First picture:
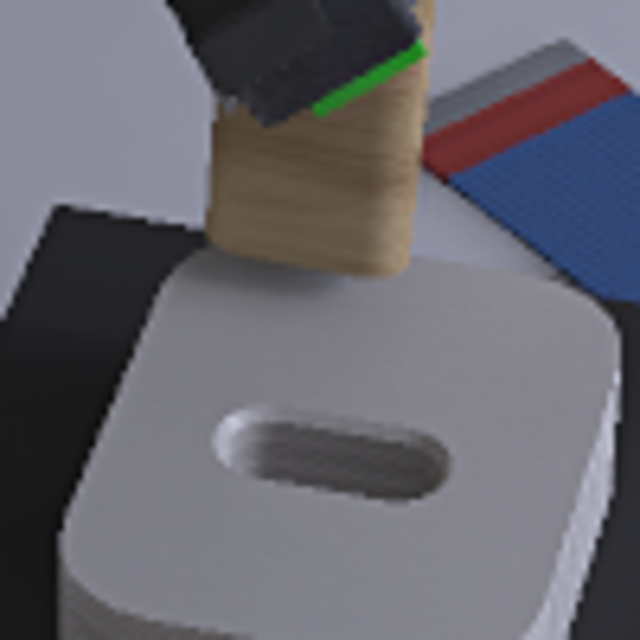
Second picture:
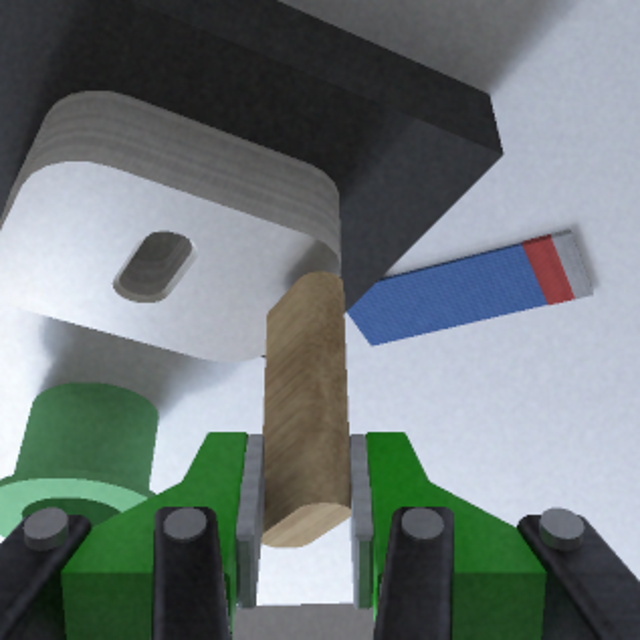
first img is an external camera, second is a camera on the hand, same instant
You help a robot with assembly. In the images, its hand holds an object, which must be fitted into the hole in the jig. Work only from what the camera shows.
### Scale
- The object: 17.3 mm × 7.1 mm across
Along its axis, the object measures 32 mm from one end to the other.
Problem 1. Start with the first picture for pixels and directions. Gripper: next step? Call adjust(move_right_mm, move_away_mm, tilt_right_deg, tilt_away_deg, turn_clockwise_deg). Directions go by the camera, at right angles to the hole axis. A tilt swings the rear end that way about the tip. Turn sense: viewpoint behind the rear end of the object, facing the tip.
adjust(2.7, -23.2, -3, -1, 1)

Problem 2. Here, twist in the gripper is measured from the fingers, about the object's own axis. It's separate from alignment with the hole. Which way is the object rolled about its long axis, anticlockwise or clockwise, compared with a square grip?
Clockwise

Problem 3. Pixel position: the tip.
(307, 241)

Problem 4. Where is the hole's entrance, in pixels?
(332, 452)

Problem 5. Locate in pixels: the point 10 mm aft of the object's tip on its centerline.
(316, 143)

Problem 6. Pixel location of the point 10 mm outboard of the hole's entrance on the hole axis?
(336, 356)

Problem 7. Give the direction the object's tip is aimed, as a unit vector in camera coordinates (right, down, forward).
[-0.06, 0.73, 0.68]

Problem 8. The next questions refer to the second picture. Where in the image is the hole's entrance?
(154, 269)

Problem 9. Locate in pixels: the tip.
(304, 301)

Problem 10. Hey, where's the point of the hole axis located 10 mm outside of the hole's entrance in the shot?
(144, 326)

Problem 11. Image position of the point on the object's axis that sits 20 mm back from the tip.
(304, 429)

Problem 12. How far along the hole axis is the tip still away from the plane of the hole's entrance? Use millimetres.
3.1 mm

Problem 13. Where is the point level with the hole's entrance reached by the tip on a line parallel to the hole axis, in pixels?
(304, 284)

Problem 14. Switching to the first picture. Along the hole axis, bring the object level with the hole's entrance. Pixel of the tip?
(306, 270)

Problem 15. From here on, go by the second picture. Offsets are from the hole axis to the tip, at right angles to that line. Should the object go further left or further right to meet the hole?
left

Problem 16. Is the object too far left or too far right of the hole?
right
